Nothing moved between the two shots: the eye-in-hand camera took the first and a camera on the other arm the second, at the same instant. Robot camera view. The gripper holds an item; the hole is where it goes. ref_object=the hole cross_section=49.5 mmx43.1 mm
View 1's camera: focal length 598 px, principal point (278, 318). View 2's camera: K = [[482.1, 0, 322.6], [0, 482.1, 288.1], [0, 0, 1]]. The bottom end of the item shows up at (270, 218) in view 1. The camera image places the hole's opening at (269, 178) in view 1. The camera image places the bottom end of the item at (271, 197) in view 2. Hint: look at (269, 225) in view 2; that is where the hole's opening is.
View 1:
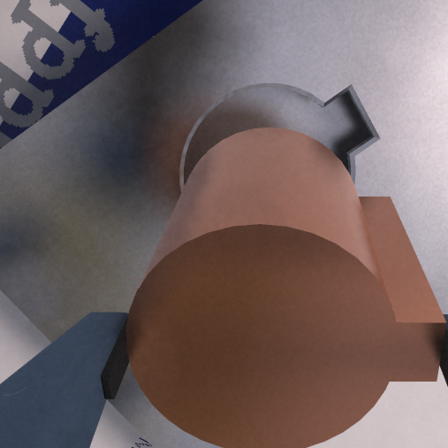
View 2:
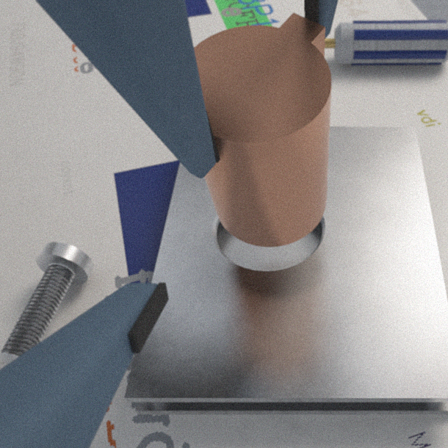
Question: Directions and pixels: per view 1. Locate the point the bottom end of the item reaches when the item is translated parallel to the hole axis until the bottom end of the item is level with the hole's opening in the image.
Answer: (258, 197)
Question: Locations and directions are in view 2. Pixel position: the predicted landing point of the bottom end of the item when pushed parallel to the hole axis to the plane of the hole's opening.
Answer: (274, 235)
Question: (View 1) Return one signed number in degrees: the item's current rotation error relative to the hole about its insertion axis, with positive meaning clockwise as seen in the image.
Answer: 32.1
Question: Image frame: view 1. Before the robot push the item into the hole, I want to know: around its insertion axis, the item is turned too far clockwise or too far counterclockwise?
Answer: Too far clockwise
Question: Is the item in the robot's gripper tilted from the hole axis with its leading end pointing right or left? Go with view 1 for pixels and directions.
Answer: right
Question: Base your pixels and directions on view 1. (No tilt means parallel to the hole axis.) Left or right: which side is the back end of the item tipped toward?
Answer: Left
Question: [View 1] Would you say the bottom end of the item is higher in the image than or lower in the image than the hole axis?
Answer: lower
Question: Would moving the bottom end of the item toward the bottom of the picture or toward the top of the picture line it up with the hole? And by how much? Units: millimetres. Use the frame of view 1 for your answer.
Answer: up, 4.7 mm
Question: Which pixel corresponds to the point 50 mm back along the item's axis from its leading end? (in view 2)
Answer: (255, 91)
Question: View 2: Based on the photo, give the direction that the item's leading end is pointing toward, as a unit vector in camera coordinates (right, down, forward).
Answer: [-0.02, 0.39, 0.92]
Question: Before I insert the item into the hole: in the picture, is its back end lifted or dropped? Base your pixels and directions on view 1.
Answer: Dropped
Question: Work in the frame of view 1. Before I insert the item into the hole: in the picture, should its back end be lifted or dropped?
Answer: Lifted
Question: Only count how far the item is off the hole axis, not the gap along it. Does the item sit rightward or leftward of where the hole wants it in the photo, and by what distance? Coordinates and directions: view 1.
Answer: Leftward, 2.9 mm
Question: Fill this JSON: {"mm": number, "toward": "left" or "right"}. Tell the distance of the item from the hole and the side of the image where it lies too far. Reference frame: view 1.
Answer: {"mm": 2.9, "toward": "left"}
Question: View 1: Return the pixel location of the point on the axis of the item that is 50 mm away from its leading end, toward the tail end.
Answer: (262, 338)
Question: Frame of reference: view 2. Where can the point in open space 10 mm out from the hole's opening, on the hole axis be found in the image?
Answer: (267, 208)
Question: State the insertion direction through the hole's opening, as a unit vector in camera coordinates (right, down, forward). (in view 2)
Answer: [-0.02, 0.57, 0.82]
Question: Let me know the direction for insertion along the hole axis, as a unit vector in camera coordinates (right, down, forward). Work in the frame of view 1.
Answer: [-0.16, -0.41, 0.90]
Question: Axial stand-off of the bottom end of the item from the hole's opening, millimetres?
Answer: 20.5 mm
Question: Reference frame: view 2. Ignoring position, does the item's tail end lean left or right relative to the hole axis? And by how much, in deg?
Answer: left, 1.7°
